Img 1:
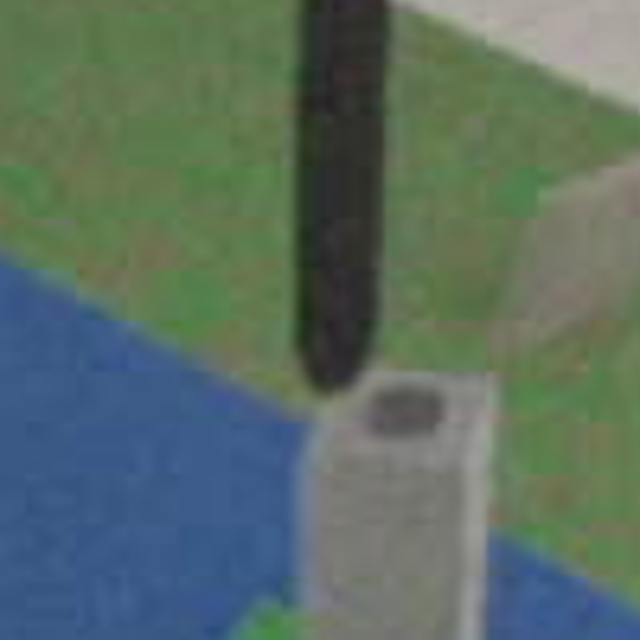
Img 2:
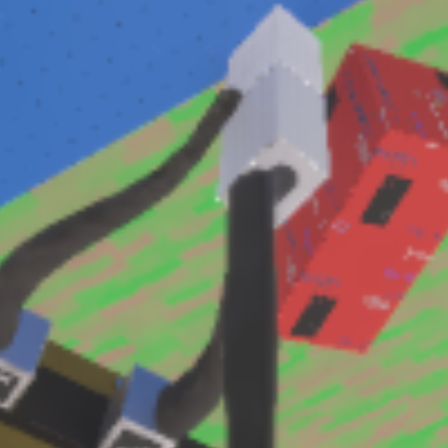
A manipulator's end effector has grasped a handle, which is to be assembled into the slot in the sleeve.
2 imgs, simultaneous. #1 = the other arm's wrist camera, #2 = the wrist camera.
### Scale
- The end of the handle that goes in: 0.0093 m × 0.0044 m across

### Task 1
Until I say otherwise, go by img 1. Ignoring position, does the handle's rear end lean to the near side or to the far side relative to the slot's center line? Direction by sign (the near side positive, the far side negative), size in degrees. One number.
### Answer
-1
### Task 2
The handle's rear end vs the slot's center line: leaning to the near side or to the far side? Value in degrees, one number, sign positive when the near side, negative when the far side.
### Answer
-1
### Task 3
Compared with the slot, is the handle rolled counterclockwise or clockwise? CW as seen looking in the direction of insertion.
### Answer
clockwise
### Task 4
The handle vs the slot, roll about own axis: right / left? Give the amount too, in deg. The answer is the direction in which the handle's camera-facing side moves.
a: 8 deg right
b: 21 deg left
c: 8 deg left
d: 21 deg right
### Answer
b
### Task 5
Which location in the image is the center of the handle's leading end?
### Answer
(336, 383)
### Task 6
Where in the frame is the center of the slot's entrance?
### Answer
(402, 411)
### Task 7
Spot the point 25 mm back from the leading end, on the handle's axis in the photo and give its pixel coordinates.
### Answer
(343, 68)
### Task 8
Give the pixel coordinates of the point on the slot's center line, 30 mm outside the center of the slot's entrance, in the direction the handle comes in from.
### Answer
(416, 32)
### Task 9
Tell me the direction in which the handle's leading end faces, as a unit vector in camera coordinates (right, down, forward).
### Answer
[-0.03, 0.89, 0.46]
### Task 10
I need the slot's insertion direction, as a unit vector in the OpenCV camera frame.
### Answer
[-0.03, 0.88, 0.48]
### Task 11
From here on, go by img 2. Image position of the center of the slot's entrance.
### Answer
(273, 187)
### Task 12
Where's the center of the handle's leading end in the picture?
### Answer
(250, 176)
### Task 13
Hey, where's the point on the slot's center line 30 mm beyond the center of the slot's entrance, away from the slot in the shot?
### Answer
(272, 270)
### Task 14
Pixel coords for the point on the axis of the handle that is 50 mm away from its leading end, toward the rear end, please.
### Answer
(250, 322)
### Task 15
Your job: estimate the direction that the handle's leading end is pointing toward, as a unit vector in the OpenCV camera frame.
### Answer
[-0.01, -0.58, 0.81]
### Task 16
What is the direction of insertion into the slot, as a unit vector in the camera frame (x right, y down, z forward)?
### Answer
[0.00, -0.60, 0.80]
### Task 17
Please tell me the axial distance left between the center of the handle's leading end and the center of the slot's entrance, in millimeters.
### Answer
2.0 mm
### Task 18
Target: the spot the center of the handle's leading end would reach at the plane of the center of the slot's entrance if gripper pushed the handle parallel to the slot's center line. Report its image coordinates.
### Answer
(251, 171)
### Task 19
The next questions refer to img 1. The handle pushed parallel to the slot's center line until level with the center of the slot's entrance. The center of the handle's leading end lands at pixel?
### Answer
(335, 405)
